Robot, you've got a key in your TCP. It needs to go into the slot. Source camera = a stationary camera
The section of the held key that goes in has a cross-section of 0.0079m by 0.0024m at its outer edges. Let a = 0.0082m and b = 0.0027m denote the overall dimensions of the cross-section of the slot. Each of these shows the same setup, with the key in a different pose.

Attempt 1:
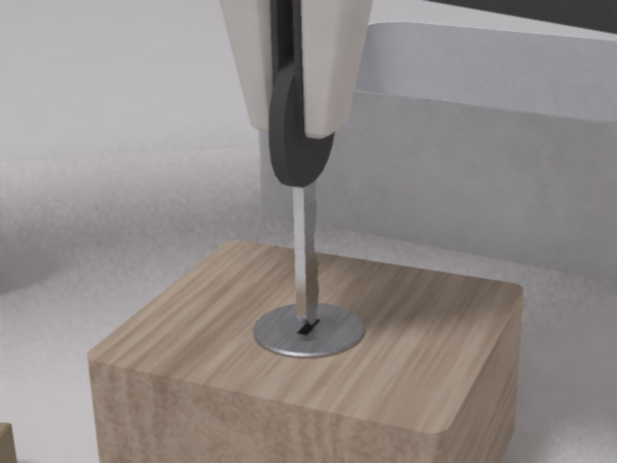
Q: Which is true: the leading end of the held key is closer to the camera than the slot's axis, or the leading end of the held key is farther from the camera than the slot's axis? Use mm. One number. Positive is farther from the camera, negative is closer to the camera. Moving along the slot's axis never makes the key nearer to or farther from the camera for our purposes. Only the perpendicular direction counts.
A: 0.0
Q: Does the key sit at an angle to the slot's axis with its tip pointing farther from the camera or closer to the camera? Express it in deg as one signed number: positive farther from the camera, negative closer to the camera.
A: 0

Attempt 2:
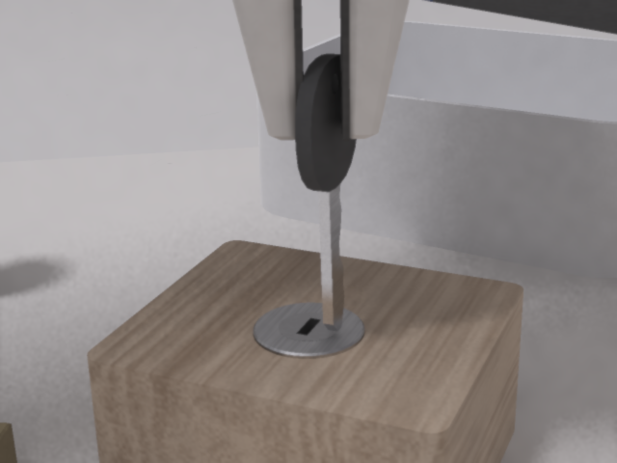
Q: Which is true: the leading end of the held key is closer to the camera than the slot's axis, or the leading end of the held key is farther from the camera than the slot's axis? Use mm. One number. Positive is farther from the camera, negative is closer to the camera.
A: -3.2
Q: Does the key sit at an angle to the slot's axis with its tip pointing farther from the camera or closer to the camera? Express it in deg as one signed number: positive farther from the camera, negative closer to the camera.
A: 0

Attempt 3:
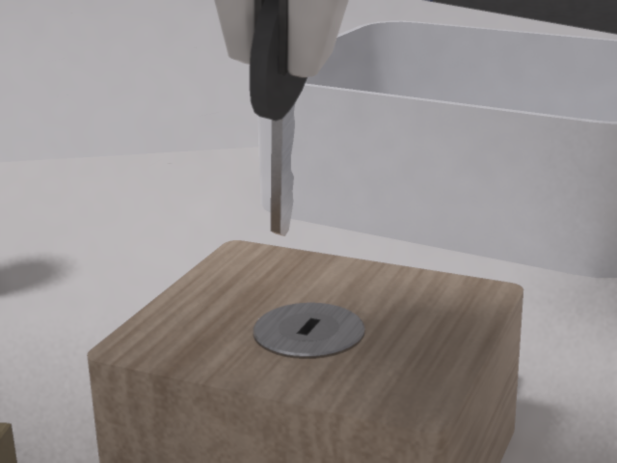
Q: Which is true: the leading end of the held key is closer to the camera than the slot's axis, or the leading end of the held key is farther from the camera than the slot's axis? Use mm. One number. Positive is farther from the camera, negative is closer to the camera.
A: 3.4
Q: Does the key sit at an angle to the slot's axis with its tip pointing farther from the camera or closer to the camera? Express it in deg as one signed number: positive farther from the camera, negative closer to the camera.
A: 19

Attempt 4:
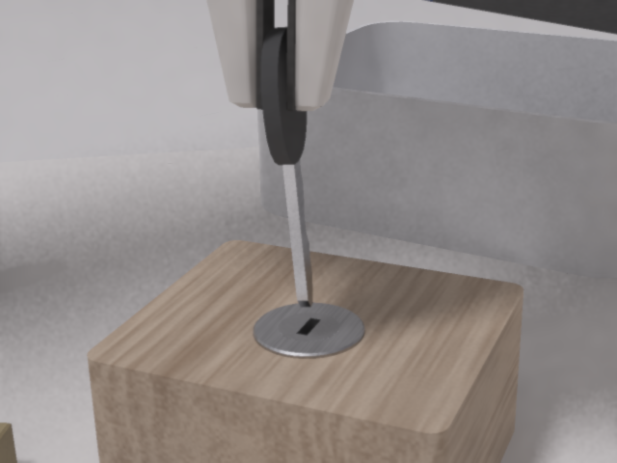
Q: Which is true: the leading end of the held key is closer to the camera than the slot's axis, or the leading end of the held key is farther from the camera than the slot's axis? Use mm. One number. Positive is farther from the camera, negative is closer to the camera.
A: -2.4
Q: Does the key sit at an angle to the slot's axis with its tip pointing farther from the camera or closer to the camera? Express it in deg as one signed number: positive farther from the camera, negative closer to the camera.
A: -2

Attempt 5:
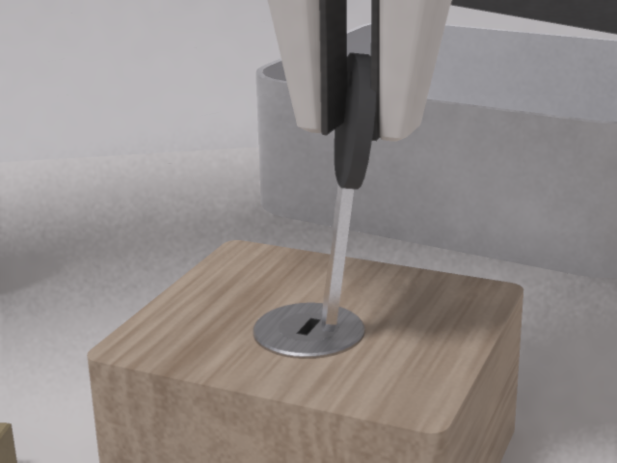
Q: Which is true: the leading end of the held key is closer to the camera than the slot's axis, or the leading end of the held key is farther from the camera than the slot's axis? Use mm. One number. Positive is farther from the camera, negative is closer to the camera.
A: -4.1
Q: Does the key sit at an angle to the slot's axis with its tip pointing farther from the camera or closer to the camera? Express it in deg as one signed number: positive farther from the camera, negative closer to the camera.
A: -4

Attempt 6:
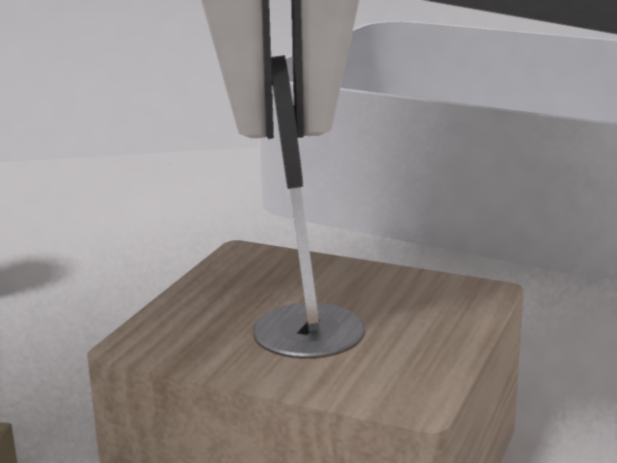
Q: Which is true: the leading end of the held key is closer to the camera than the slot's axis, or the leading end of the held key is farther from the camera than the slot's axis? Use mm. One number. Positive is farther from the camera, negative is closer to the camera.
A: -1.7
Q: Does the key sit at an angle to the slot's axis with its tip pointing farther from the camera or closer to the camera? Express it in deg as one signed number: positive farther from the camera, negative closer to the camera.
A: -5

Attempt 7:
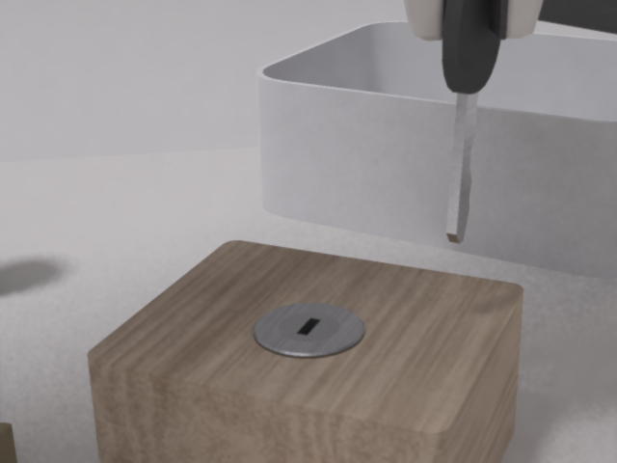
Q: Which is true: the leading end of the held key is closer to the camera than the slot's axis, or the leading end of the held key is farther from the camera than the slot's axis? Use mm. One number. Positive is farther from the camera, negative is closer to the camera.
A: 6.3
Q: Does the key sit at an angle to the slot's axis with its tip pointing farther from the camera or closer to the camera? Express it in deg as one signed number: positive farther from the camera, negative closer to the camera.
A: -3

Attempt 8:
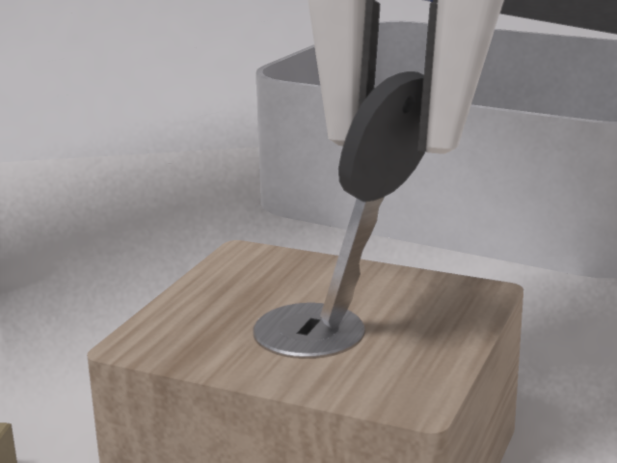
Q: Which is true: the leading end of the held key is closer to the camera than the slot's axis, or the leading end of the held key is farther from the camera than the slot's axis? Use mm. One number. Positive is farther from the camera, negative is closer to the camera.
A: -0.4
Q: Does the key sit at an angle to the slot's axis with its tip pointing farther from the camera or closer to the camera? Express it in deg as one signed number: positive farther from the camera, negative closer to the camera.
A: 6
